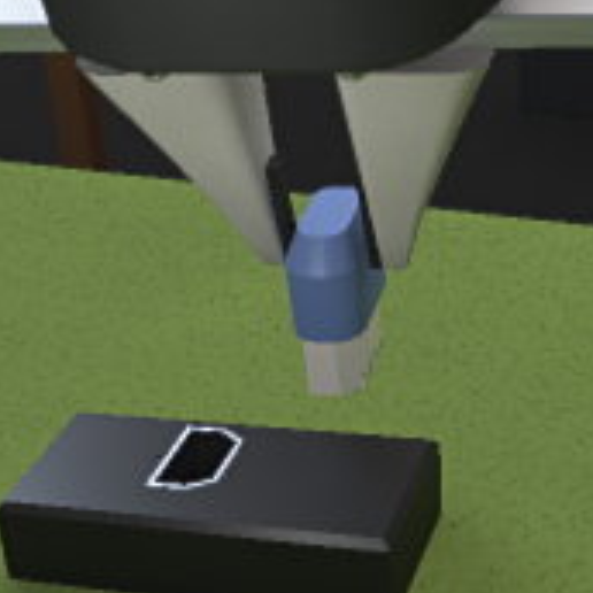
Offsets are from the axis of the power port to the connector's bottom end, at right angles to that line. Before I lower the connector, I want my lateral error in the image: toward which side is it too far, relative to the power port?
The right.
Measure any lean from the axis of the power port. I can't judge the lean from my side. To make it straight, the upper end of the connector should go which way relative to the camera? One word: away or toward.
away
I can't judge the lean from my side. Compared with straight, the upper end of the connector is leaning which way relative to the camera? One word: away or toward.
toward
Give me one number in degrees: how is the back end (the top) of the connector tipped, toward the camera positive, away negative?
+8°
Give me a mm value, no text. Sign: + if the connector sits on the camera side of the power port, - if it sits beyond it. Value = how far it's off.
-24.4
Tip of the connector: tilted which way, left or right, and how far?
3° to the right
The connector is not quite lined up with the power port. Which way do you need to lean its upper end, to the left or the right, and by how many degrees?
To the right, 3°
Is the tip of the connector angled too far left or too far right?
Too far right
